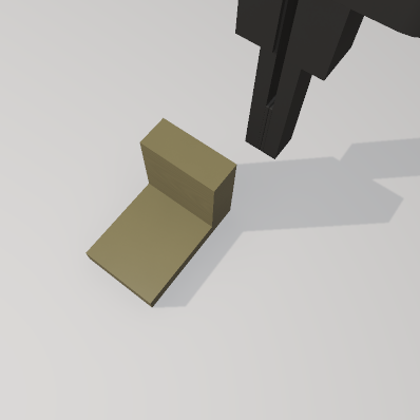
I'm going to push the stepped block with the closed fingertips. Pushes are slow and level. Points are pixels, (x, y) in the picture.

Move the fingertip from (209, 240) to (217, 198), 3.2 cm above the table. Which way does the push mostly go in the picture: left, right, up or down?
up

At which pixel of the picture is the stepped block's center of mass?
(175, 201)

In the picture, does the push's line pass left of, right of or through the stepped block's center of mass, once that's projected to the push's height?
Right of it

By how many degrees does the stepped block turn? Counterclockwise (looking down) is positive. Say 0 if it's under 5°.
23
